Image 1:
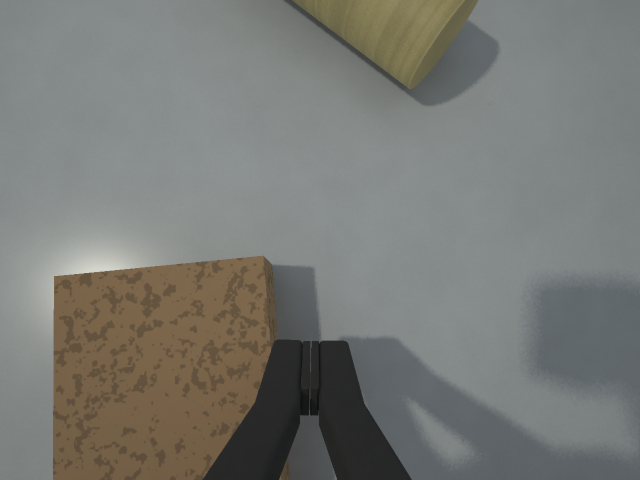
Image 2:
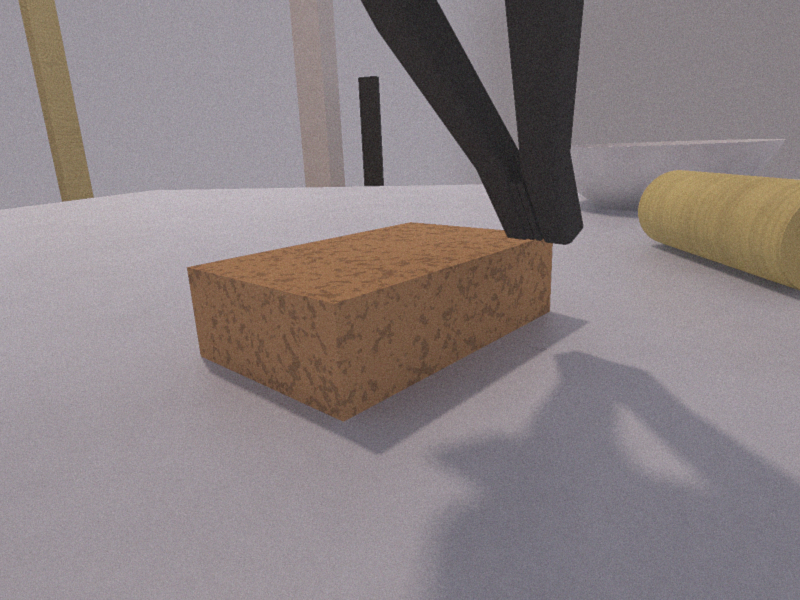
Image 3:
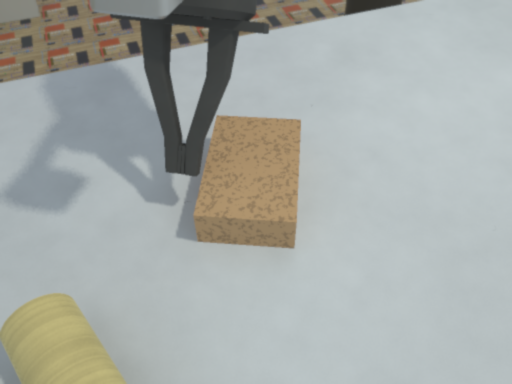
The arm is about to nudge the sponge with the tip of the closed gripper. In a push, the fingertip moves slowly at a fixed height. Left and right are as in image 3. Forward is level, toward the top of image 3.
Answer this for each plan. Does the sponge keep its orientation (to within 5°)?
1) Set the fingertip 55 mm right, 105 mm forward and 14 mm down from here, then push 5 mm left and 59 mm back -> Yes
